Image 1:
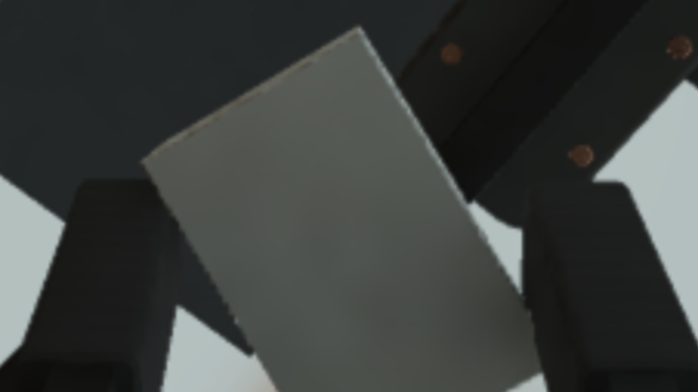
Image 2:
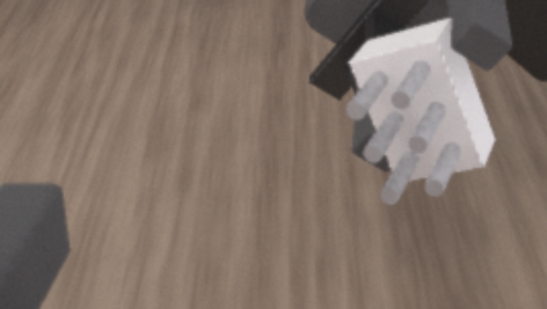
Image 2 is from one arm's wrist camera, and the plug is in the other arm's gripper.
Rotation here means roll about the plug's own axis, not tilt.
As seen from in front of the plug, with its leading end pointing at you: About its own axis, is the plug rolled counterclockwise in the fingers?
no
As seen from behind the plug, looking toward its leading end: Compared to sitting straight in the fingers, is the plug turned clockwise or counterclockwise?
counterclockwise
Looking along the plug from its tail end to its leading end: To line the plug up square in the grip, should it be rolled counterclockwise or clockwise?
clockwise
